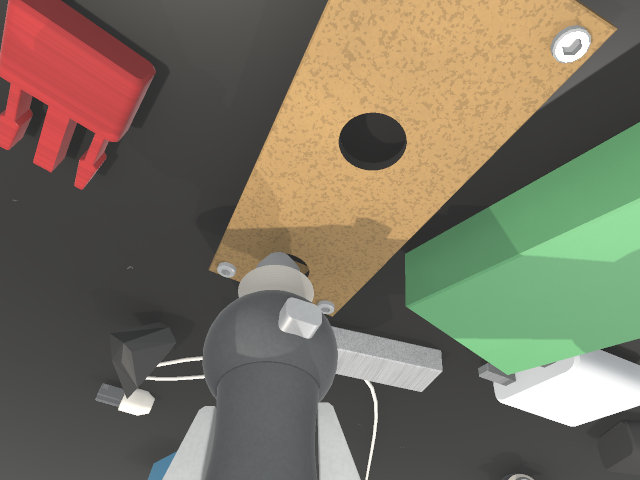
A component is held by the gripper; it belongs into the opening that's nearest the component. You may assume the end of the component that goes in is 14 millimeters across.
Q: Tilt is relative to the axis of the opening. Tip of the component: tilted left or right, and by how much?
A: Left by 7°
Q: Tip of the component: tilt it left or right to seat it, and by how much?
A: Right by 7°
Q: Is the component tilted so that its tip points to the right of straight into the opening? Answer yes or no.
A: no
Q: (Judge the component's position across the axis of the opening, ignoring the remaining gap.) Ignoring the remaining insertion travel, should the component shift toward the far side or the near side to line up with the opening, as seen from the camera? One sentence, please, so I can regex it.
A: It should shift toward the far side.
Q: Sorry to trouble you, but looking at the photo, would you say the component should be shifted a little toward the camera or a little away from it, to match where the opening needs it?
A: away
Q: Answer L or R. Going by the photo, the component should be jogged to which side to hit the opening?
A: R
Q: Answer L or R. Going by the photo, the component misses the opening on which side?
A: L
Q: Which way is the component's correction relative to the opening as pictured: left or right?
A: Right
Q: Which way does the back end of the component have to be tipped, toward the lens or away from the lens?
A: Away from the lens
